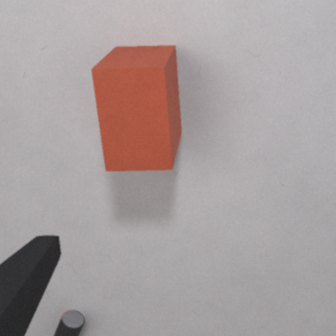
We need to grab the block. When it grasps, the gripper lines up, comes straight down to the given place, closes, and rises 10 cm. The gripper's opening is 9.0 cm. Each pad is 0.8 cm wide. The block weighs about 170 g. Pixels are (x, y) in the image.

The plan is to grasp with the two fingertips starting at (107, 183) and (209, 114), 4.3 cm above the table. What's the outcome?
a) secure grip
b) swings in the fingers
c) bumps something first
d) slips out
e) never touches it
d
